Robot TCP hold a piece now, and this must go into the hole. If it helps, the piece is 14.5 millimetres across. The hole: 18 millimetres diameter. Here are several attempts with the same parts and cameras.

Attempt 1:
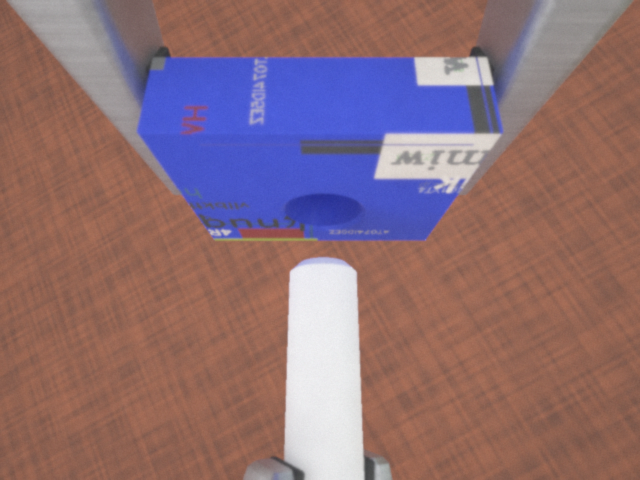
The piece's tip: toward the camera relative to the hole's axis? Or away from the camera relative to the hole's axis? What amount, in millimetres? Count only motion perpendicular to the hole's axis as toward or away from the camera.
0.0 mm
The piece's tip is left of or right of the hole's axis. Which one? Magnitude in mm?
0.0 mm
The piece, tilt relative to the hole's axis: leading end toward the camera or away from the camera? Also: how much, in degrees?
0°
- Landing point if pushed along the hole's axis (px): (322, 214)

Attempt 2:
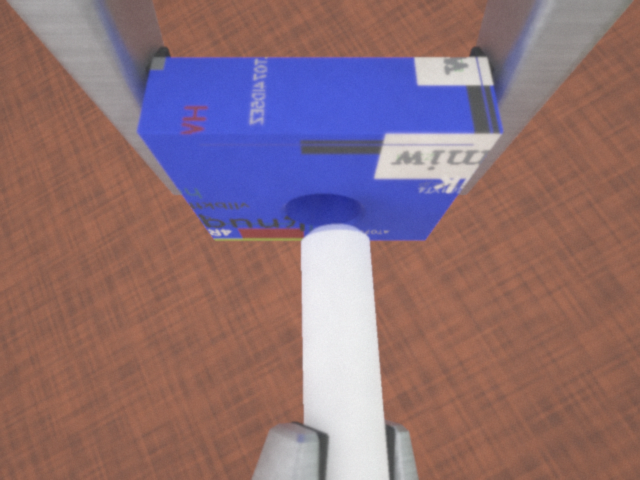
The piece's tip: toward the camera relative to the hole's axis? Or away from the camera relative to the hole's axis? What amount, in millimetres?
4.0 mm toward
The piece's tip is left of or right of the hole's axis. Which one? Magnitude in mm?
2.6 mm right
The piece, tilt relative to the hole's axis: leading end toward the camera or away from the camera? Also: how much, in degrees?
2° toward
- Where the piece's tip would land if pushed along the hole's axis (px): (334, 206)

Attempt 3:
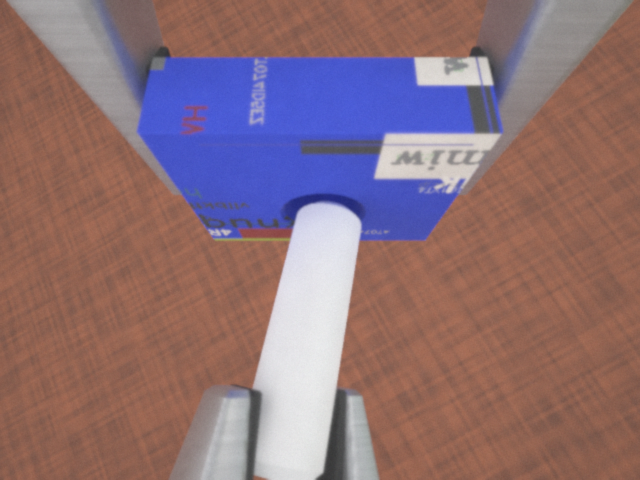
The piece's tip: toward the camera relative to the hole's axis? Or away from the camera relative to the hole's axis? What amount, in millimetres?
2.2 mm toward
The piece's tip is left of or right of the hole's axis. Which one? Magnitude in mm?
1.7 mm right
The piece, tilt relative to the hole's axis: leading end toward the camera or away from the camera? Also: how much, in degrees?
7° away
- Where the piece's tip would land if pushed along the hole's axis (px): (330, 209)

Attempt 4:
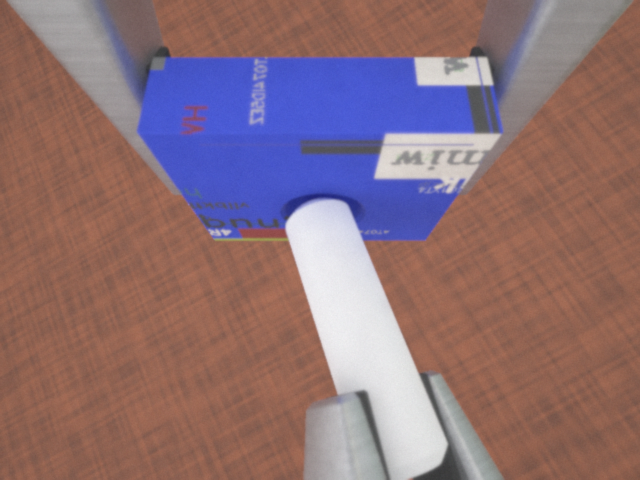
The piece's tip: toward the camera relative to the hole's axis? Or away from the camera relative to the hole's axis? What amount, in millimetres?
4.4 mm toward
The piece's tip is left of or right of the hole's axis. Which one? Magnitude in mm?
1.8 mm left
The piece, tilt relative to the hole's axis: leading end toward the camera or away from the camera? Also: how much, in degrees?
6° away
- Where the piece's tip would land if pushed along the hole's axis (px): (315, 205)

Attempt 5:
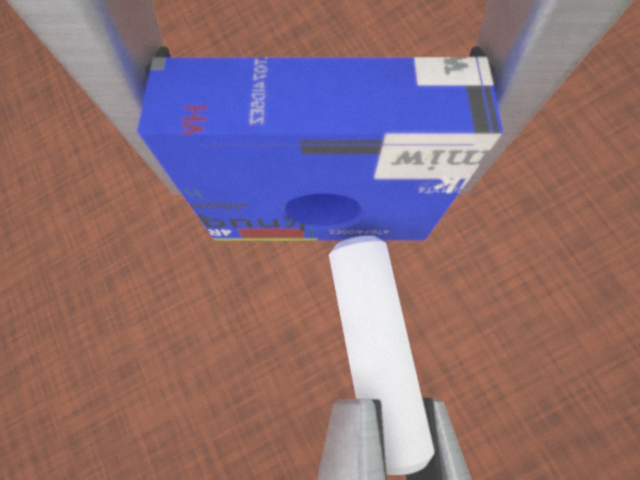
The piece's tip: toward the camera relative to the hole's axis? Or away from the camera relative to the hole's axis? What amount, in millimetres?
9.5 mm away
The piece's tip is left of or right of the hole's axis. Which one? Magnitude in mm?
7.8 mm right
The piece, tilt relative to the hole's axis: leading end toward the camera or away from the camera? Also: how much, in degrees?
8° toward
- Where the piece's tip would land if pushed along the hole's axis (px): (355, 229)

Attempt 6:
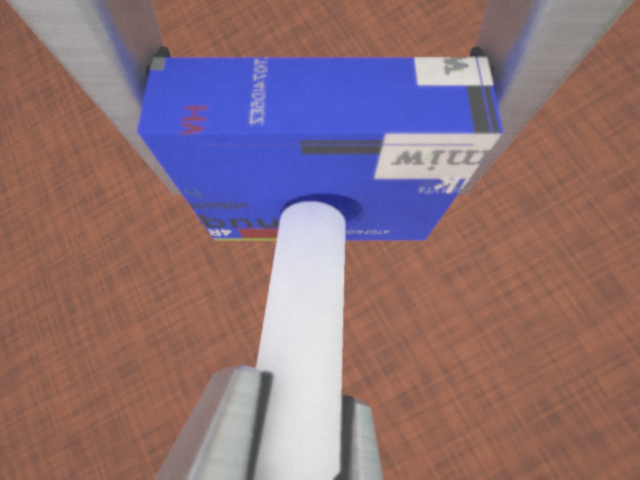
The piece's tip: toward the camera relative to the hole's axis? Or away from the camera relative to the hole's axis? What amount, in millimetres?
1.6 mm toward
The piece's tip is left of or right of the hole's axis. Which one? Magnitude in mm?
2.2 mm left
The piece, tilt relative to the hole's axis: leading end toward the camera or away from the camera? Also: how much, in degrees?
16° away
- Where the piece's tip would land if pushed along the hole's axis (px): (313, 211)
